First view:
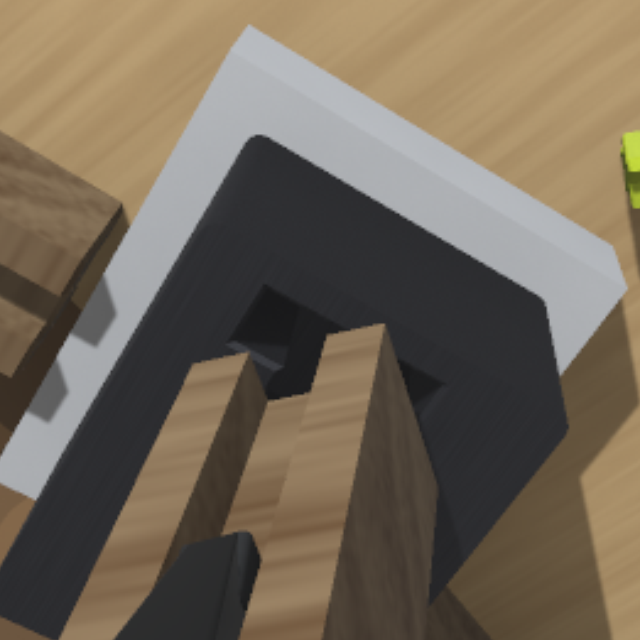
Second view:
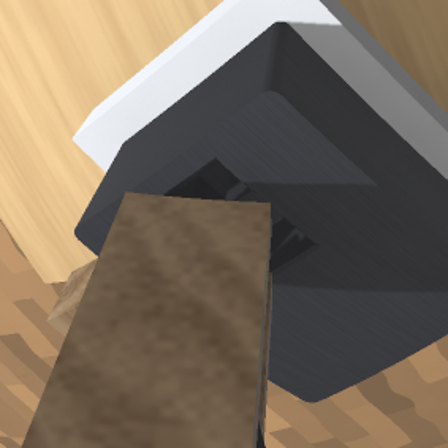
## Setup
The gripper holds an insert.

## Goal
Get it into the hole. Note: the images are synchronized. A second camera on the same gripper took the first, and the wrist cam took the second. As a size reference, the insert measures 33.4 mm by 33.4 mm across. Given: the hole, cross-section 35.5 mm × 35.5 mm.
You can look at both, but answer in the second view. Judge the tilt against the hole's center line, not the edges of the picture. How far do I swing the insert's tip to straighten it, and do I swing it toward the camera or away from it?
3°, away from the camera

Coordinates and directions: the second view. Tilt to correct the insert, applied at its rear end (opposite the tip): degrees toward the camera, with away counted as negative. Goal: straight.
3°

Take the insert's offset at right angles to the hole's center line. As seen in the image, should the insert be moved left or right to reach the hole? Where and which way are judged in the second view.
Right

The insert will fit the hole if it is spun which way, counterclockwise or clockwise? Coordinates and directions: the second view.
counterclockwise

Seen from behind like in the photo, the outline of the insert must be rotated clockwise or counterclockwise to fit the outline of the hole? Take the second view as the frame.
counterclockwise

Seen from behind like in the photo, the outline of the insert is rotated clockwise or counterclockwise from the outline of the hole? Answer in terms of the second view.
clockwise

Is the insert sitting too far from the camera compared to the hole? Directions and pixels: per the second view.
No

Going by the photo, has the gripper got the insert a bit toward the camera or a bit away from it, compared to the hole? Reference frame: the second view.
A bit toward the camera, 3.6 mm.

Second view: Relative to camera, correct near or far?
Far
